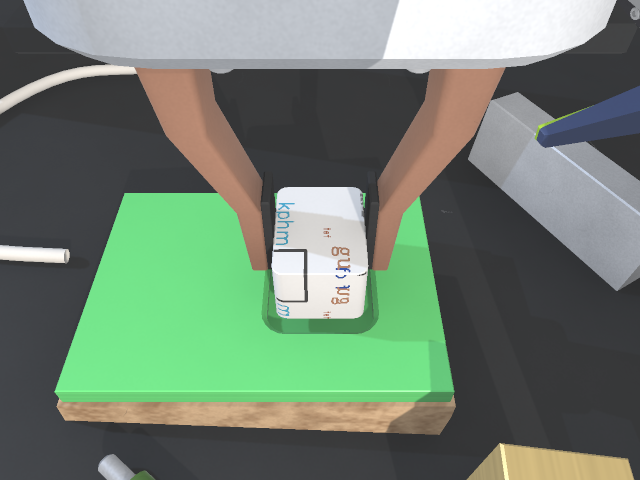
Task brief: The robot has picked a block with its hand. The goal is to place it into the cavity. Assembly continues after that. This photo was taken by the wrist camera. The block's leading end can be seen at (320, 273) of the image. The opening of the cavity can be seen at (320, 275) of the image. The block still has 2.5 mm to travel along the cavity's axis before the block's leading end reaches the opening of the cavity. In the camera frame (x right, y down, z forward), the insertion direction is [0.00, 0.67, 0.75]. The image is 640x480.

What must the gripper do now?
It's lined up and straight, so guide it straight in.
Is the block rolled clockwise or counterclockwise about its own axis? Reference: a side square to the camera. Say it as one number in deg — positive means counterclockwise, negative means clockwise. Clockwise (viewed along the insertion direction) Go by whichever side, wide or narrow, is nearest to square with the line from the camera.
0
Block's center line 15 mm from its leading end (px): (319, 241)
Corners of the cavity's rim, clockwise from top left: (273, 228), (367, 228), (375, 329), (265, 329)
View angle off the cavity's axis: 38°
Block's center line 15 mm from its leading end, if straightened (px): (320, 241)
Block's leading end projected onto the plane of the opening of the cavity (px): (320, 278)
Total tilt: 0°
